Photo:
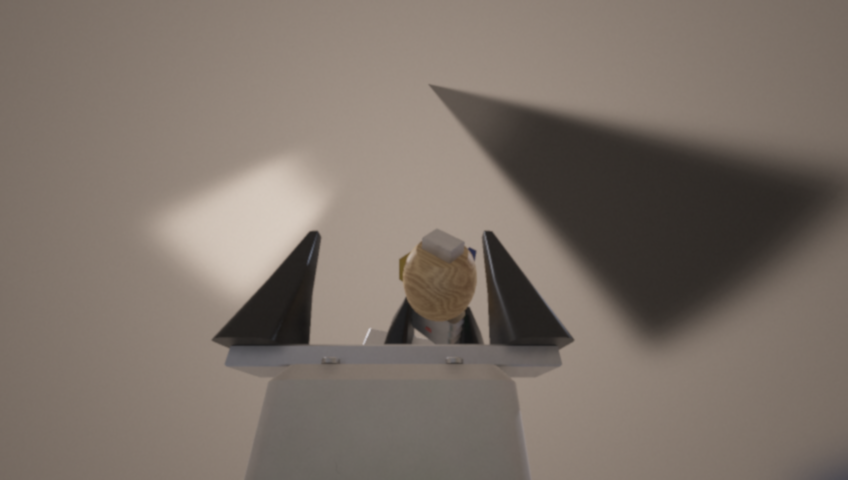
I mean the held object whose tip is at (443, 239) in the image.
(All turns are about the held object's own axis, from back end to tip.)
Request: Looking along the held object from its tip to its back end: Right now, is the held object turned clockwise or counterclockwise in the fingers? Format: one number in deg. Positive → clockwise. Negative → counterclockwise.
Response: 29.3
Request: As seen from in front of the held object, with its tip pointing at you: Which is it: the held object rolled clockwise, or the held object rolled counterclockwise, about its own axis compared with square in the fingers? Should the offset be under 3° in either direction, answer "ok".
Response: Clockwise
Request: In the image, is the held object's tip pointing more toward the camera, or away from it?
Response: Toward
